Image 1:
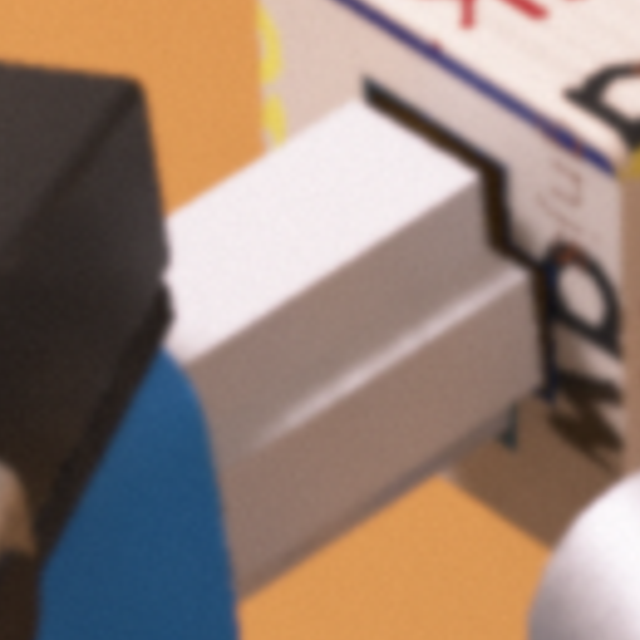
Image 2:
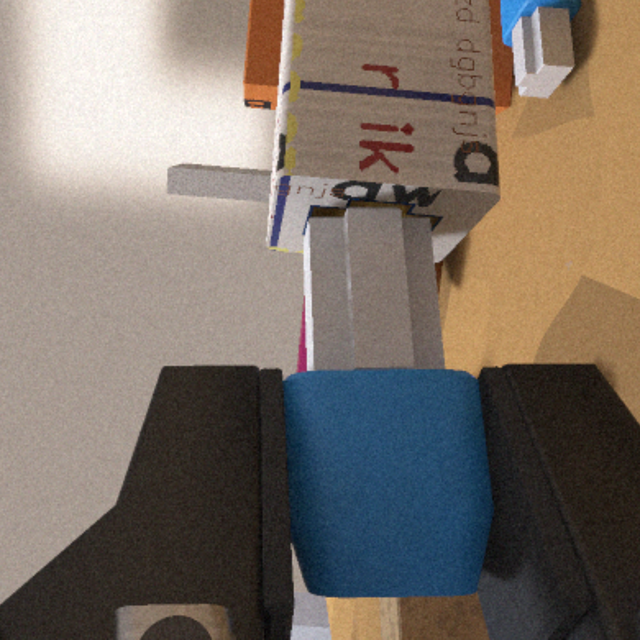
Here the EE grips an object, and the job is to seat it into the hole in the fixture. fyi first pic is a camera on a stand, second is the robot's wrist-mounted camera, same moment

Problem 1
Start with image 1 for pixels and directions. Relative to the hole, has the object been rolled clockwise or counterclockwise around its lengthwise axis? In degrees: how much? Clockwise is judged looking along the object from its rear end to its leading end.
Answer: 1° counterclockwise
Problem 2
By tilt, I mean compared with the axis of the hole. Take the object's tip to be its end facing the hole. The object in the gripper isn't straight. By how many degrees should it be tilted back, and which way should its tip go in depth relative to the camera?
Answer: 3°, tip away from the camera
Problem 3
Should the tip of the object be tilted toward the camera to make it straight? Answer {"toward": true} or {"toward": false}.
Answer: {"toward": false}
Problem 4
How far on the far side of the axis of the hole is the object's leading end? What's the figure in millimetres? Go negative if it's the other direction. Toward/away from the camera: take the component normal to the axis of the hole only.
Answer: -0.9
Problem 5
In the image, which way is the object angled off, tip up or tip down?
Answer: Tip up
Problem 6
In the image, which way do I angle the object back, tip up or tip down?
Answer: Tip down
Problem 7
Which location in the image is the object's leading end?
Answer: (437, 261)
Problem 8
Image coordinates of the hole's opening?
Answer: (440, 263)
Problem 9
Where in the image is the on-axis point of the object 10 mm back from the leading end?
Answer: (227, 396)
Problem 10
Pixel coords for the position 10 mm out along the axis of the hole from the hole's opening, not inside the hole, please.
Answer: (229, 380)
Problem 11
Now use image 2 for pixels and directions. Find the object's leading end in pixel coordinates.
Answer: (363, 228)
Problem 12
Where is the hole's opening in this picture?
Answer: (369, 225)
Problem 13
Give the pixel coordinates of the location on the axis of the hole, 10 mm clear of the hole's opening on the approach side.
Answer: (367, 321)
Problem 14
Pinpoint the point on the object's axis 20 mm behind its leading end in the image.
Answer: (376, 435)
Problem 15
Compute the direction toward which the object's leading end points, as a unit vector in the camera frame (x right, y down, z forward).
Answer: [-0.01, -0.94, 0.33]
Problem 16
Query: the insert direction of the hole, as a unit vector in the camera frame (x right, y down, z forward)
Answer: [0.07, -0.94, 0.33]
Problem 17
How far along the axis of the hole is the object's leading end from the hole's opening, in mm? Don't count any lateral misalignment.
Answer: 0.6 mm
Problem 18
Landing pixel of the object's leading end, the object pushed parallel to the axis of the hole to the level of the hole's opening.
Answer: (363, 223)
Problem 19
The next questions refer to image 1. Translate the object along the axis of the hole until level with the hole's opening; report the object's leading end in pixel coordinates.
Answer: (450, 254)
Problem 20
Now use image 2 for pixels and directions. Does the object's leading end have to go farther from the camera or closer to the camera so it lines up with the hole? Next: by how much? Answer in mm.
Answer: 0.7 mm farther
